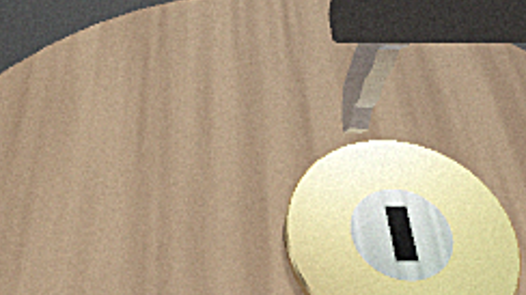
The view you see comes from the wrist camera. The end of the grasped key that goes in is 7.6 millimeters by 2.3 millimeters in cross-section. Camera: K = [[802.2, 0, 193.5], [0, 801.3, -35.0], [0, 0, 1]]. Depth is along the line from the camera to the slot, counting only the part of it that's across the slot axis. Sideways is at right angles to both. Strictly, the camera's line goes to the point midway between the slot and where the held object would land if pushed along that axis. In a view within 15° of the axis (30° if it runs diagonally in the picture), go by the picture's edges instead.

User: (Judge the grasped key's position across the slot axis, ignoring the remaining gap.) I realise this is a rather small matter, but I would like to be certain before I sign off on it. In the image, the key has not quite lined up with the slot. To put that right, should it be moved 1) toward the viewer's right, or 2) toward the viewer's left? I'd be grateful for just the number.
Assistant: 1
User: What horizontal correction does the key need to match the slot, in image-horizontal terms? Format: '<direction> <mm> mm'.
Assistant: right 9.1 mm
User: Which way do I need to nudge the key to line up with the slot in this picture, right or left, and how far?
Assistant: Right, 9.1 mm
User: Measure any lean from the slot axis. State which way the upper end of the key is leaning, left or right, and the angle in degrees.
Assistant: Right, 6 degrees
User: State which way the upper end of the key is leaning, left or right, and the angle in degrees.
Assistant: Right, 6 degrees
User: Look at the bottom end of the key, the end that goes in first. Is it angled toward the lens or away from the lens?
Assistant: away
